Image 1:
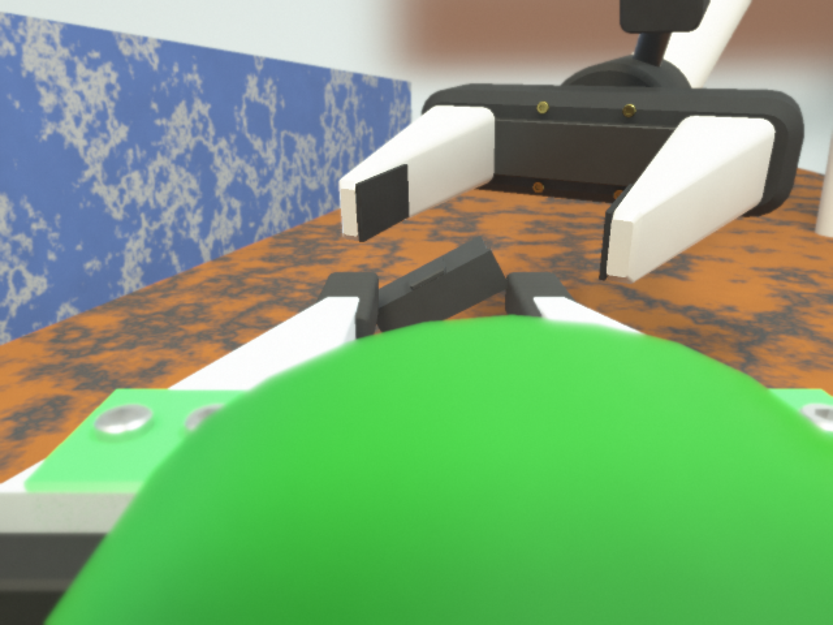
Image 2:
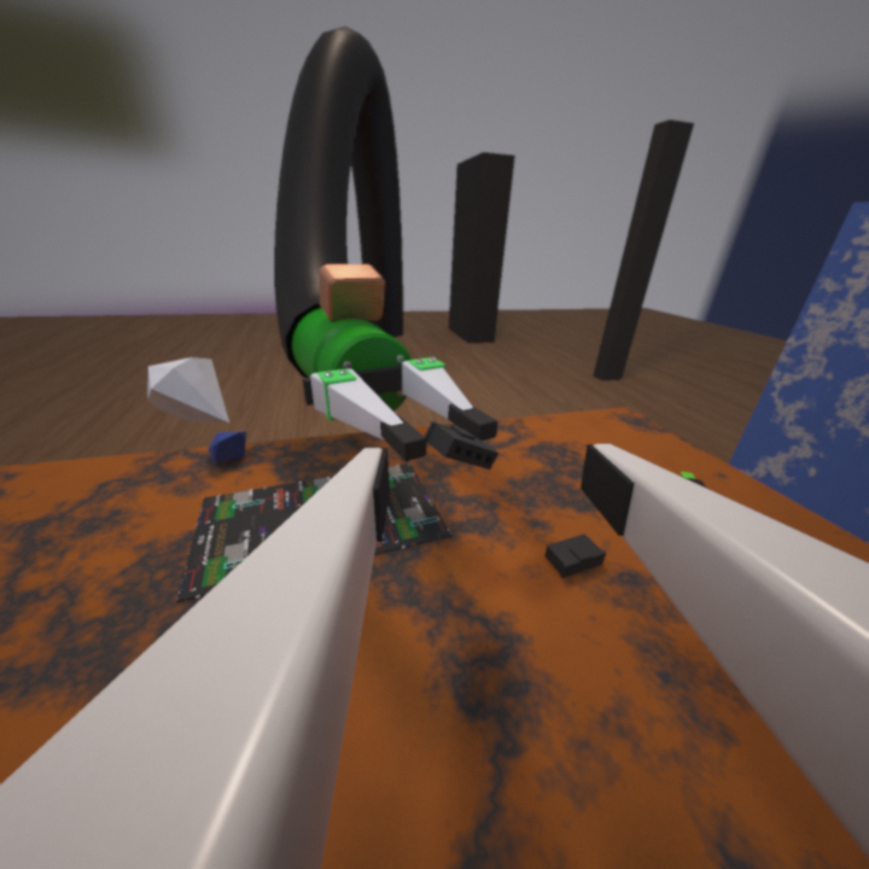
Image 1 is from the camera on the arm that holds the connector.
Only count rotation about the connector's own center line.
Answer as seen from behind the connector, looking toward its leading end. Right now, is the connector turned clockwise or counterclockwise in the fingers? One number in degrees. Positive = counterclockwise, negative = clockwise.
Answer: +29
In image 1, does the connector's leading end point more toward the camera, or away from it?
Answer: away
